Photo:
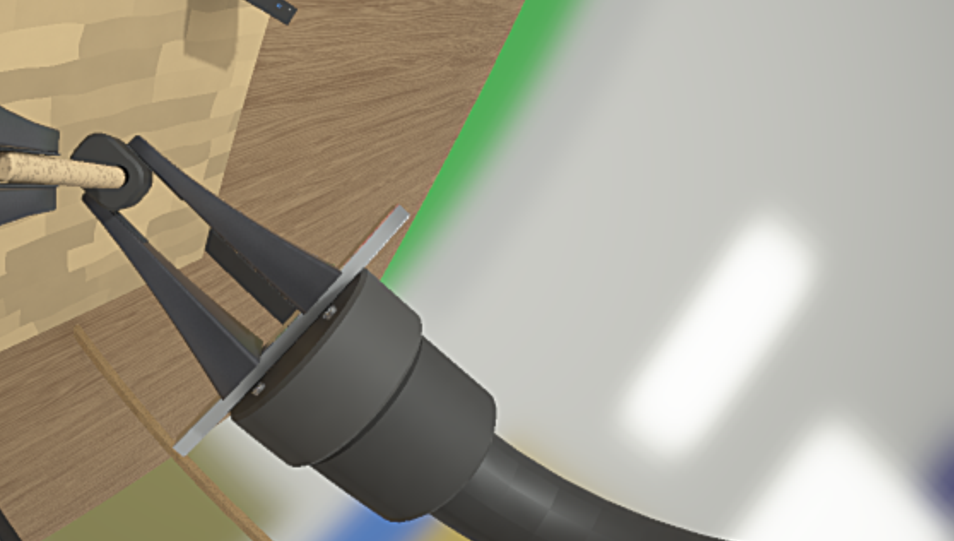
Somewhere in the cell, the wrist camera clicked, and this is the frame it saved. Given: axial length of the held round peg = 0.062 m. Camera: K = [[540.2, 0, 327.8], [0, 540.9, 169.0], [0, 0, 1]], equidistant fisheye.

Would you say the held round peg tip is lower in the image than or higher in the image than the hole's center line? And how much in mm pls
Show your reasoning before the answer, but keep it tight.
Tip at [115, 178], hole at [119, 176]
Gap along the axis ≈ 10.5 mm
Pushed straight in, it lands at [122, 178]
Its miss has a component of 1.9 px down in the image
Scale that way ≈ 3.07 px/mm
Offset = 1.9 / 3.07 = 0.6 mm
So: Lower, 0.6 mm
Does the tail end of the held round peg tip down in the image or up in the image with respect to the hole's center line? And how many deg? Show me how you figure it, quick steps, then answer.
Tip at [115, 178]
50 mm back along its center line: [30, 169]
If it were straight, that would be at [65, 176]
The difference has a component of 7.5 px up in the image
At about 4.58 px/mm, that's 7.5 / 4.58 = 1.6 mm
Its tail end leans asin(1.6 / 50) = 2° that way, so its tip points down in the image
So: Up, 2°
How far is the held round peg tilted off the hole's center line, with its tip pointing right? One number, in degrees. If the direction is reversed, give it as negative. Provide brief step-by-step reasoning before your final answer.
Tip at [115, 178]
50 mm back along its center line: [30, 169]
If it were straight, that would be at [65, 176]
The difference has a component of 36.7 px left
At about 4.1 px/mm, that's 36.7 / 4.1 = 9.0 mm
Its tail end leans asin(9.0 / 50) = 10° that way, so its tip points right
So: 10
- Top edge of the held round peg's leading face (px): [115, 169]
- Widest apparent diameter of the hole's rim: 22 px
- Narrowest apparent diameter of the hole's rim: 21 px
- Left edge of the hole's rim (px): [108, 176]
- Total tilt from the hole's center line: 10°
